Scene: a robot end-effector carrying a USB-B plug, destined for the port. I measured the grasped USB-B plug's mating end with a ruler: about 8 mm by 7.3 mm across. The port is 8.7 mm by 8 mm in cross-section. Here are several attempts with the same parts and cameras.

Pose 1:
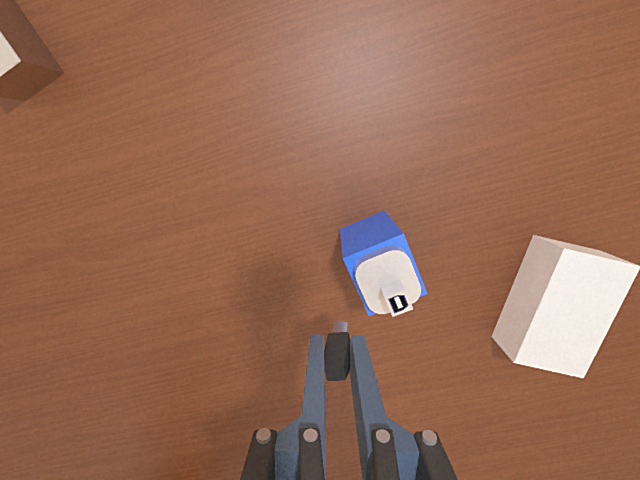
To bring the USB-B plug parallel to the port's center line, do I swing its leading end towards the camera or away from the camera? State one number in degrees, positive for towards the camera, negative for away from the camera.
-4
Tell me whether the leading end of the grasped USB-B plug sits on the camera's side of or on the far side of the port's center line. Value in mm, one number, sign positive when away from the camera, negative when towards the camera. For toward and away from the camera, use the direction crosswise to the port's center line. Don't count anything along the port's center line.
6.1
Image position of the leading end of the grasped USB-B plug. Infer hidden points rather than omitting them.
[341, 327]
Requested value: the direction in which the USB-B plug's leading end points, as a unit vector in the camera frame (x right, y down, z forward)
[0.15, -0.36, 0.92]
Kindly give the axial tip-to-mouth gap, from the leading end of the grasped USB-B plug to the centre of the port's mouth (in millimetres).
2.1

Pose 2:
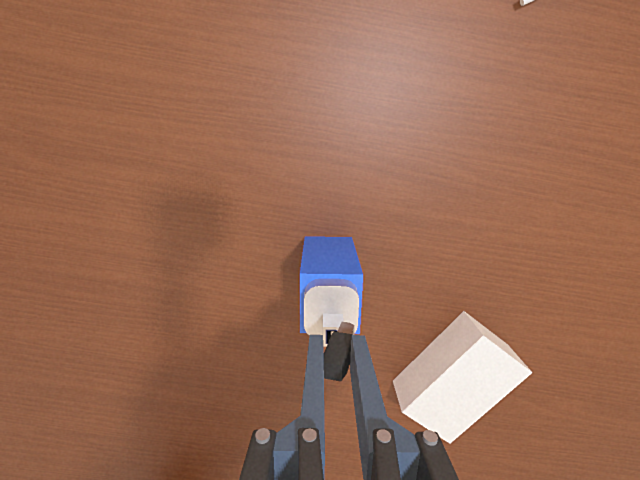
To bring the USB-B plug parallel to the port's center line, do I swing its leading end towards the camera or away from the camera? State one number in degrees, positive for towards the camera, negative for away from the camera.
-1
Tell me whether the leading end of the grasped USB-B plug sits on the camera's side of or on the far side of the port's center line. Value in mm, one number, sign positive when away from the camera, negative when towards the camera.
-7.1
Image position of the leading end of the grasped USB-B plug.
[348, 328]
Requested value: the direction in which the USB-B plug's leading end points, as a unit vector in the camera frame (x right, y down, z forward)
[0.28, -0.34, 0.90]
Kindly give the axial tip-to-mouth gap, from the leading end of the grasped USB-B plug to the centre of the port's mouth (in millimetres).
3.6

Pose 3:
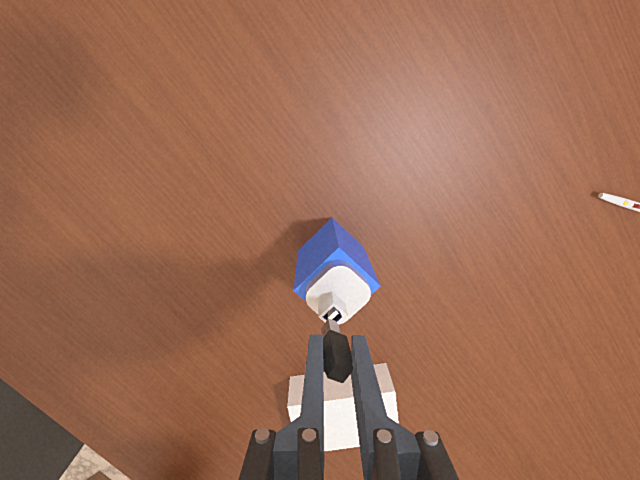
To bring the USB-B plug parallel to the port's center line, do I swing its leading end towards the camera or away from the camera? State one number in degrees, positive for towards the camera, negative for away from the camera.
-7
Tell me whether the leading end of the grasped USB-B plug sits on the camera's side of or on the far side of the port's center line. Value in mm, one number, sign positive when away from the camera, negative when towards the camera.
-1.9
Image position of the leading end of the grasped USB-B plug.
[330, 325]
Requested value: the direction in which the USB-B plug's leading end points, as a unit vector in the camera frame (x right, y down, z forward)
[-0.10, -0.41, 0.91]
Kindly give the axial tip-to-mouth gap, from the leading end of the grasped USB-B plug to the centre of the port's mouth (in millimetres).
12.5

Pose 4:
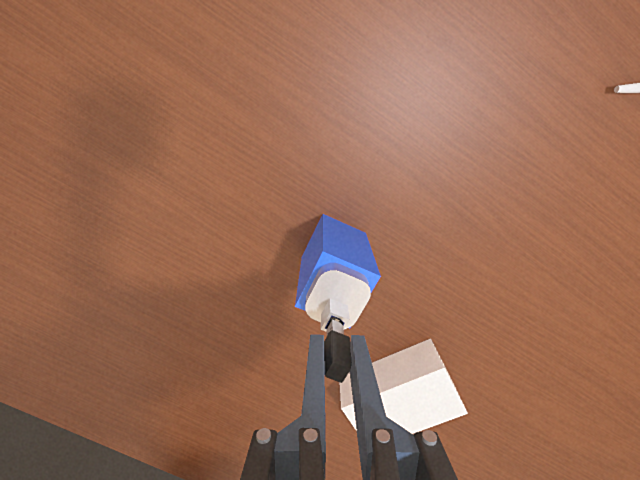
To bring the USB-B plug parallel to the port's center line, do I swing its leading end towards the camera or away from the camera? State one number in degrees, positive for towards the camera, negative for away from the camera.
0
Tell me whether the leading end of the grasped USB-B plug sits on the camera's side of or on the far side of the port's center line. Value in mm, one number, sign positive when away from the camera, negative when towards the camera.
0.1
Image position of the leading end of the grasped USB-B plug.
[335, 327]
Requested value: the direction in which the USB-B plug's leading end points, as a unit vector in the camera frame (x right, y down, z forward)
[0.01, -0.36, 0.93]
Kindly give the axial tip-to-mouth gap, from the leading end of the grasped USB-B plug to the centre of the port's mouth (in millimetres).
2.2

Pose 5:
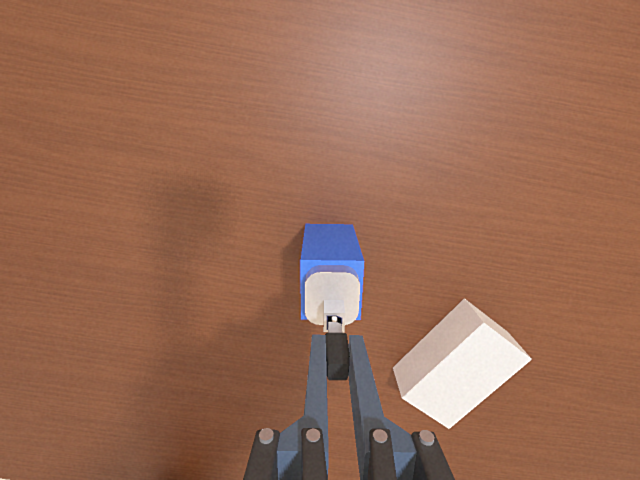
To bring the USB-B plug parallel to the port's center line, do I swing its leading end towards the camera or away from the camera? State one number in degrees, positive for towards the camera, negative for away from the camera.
0
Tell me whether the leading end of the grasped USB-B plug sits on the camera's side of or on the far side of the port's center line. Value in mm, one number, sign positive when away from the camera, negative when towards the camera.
0.0
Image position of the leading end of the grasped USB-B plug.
[334, 328]
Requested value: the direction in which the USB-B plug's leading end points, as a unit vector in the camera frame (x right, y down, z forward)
[0.00, -0.33, 0.94]
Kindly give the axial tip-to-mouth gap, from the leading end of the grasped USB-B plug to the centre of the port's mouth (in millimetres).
5.3

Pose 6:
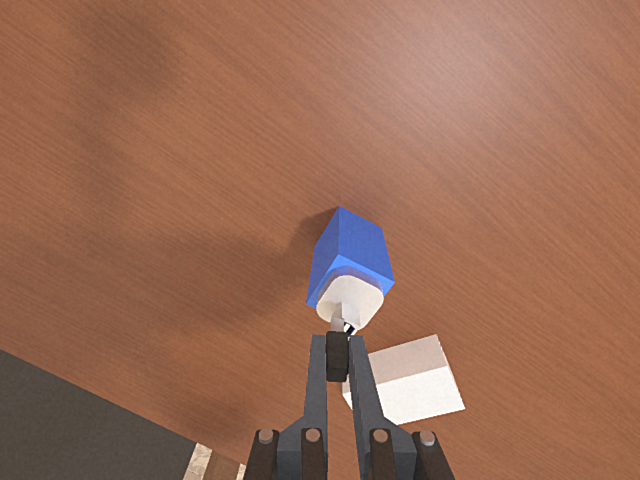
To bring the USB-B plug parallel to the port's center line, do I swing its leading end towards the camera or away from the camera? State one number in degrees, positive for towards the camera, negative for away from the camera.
0
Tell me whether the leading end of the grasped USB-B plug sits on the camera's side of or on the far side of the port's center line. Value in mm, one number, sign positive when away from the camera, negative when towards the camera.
-5.2
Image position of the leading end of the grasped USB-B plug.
[337, 323]
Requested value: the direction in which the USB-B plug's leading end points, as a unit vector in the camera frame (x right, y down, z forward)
[0.05, -0.46, 0.89]
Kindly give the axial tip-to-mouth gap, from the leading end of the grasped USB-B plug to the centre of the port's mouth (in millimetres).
1.1

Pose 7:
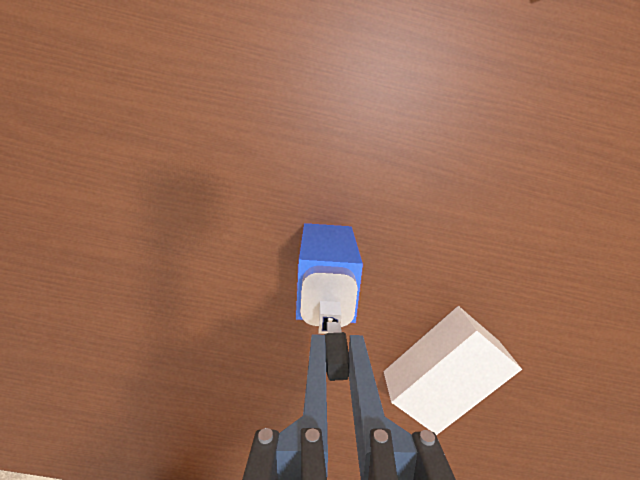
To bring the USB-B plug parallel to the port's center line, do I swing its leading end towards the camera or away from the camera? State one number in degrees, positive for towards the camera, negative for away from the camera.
0
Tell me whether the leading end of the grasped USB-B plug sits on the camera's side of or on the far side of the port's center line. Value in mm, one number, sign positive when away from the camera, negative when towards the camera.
-0.2
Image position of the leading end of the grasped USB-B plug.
[334, 328]
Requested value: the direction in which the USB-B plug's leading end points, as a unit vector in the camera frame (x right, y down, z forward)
[-0.01, -0.34, 0.94]
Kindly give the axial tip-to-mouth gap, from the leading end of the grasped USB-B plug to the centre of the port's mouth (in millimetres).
4.2
